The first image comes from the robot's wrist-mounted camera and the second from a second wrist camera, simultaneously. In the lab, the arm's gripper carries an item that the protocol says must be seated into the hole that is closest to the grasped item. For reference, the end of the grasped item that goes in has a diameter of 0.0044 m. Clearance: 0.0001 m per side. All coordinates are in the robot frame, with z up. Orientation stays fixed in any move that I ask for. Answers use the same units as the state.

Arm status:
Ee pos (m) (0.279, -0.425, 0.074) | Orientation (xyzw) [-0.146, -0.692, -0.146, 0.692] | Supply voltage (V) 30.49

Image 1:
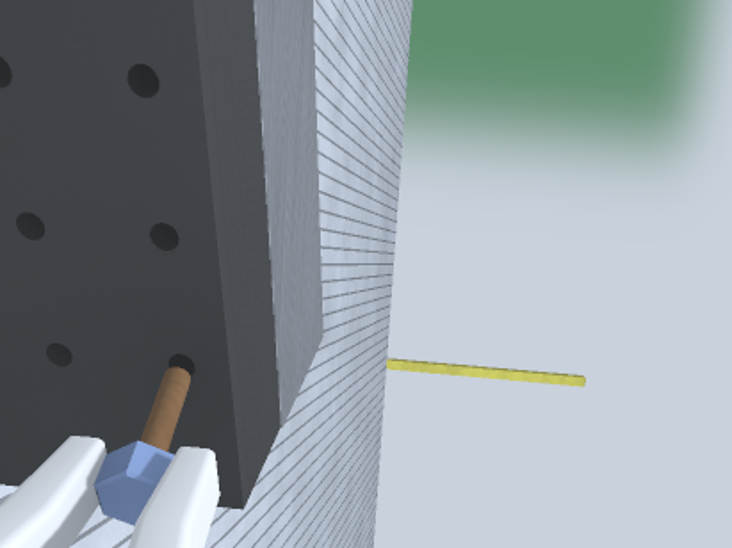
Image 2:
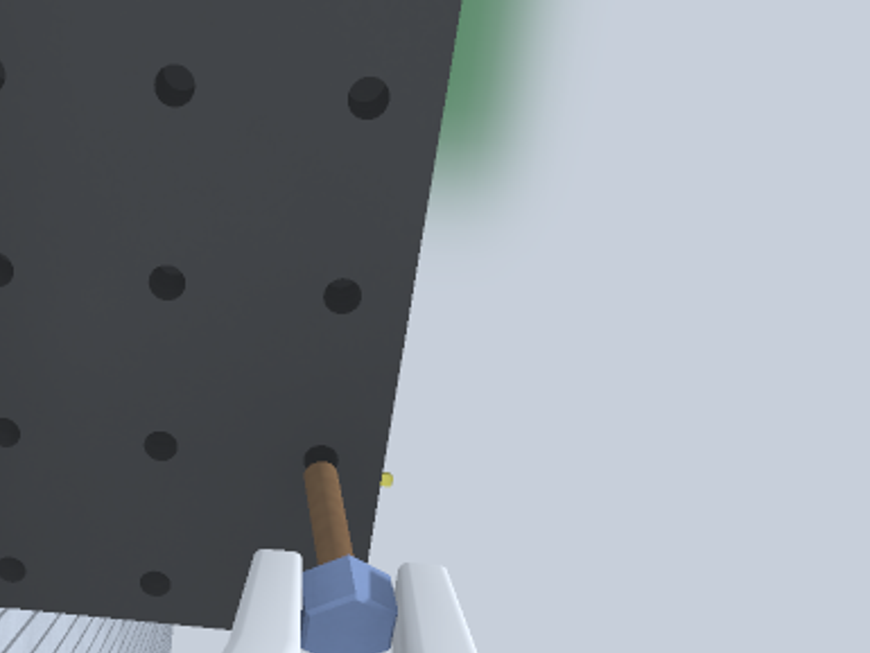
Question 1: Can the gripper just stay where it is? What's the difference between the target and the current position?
(0.000, 0.000, 0.000)
